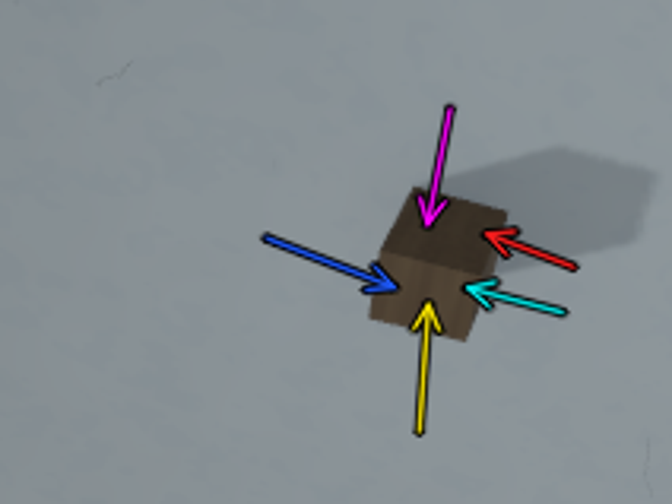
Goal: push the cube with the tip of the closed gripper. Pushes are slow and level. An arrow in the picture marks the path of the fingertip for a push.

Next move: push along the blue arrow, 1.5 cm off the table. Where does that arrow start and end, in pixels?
From (266, 238) to (393, 287)

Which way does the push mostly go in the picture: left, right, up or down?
right

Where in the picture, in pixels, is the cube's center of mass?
(439, 263)

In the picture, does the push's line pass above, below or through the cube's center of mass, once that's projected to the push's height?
Below it

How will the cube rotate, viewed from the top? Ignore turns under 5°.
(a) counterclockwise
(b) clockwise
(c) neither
a
